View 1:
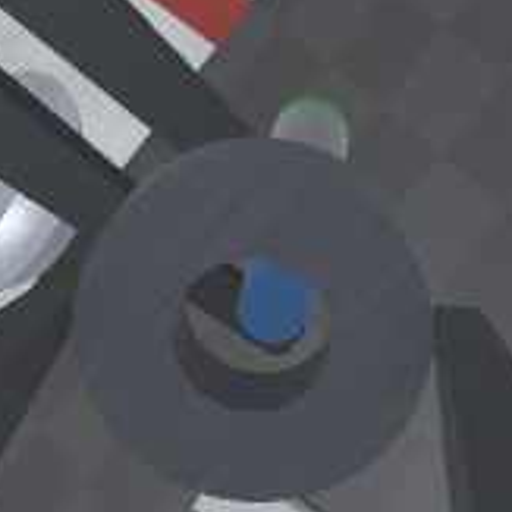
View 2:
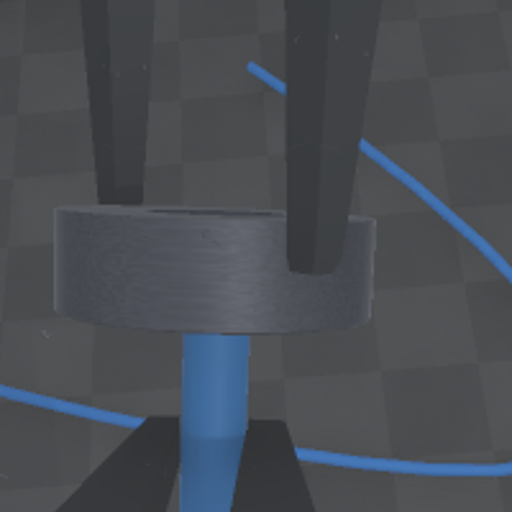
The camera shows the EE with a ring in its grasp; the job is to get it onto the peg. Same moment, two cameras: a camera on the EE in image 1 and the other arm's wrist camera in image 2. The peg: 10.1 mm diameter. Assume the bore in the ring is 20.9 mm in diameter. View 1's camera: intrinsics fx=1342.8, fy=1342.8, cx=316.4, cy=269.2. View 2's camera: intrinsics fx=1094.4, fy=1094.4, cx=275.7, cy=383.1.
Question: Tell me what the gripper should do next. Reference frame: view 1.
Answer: It's lined up and straight, so slide it straight on.
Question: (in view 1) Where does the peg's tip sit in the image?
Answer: (272, 309)
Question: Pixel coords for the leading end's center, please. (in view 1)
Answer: (260, 302)
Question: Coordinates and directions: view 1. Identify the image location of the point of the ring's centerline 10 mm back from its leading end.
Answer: (254, 325)
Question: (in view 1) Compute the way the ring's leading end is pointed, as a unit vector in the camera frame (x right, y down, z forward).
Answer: [0.04, -0.28, 0.96]
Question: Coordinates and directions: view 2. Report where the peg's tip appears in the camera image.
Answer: (216, 322)
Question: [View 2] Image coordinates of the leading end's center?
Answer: (213, 312)
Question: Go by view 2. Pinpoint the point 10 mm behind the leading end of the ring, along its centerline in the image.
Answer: (215, 244)
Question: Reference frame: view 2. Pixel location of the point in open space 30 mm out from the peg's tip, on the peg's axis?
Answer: (222, 119)
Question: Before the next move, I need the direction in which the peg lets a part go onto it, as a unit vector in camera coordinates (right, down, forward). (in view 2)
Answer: [-0.04, 0.98, 0.18]
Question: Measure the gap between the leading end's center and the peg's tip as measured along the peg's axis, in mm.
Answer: 1.8
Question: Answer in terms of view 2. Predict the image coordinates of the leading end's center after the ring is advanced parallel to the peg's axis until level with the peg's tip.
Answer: (213, 324)
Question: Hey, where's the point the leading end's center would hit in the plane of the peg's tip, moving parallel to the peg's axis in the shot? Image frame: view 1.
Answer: (261, 298)
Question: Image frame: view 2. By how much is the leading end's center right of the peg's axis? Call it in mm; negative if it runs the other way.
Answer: -0.5
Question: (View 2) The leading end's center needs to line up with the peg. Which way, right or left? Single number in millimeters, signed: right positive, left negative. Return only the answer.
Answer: +0.5
